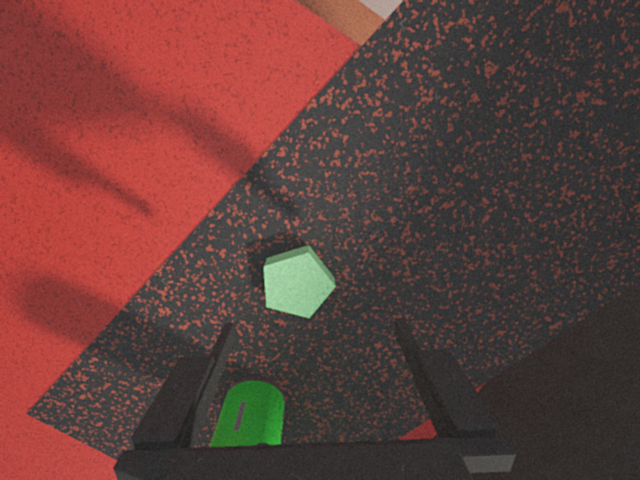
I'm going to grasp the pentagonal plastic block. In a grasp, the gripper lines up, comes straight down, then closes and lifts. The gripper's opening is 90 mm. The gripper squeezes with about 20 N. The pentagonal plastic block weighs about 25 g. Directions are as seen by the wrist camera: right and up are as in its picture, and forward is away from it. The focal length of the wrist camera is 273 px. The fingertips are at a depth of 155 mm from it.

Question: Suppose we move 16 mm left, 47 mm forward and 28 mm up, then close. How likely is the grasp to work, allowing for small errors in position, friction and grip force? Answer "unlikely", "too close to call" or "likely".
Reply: likely

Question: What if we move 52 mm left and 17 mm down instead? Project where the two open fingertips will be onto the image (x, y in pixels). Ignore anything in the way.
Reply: (143, 359) and (303, 355)

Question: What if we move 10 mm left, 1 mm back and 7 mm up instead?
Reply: (217, 316) and (377, 312)
